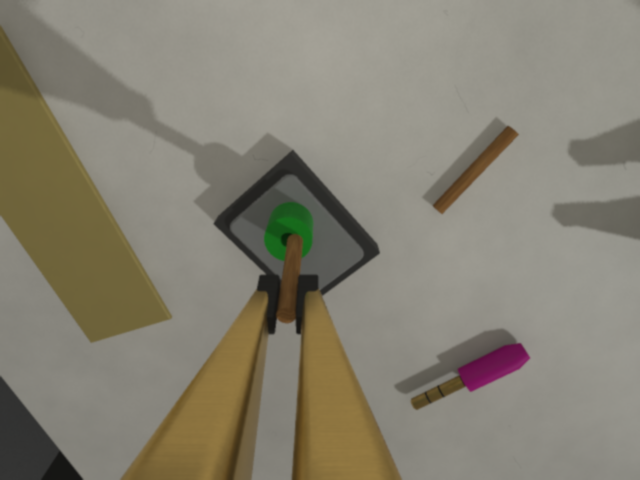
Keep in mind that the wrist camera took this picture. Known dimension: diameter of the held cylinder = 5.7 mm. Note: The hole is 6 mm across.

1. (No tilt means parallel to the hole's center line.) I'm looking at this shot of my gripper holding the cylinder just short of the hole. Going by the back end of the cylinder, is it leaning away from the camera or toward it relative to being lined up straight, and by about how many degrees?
Away from the camera, 5°
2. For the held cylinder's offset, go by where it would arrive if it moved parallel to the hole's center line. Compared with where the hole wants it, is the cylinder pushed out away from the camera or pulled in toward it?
Pulled in
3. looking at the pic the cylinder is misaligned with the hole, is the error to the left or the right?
to the right
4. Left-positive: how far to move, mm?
2.6 mm
